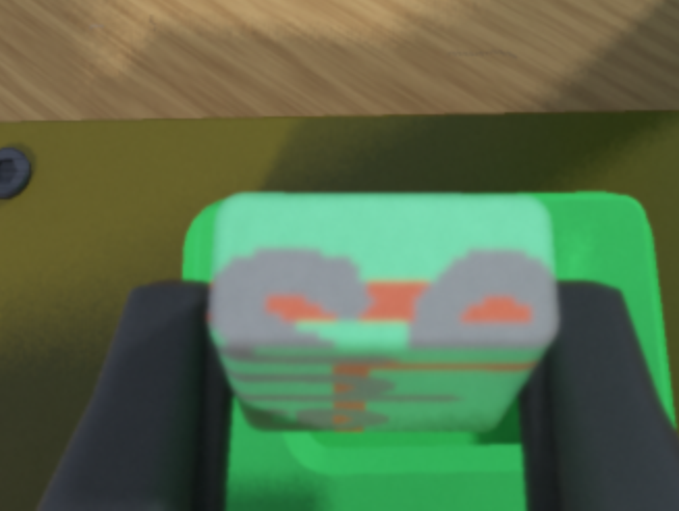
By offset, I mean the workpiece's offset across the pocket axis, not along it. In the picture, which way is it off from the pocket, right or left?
left
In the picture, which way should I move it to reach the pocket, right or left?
right
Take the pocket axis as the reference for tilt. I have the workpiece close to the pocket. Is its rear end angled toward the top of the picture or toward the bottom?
Top
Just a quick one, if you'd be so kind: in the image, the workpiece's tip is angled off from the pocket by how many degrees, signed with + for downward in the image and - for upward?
+4°
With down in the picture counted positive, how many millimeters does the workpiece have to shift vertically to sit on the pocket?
-0.7 mm
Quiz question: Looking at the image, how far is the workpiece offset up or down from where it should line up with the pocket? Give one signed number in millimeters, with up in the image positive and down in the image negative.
-0.7 mm
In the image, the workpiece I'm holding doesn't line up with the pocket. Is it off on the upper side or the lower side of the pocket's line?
lower
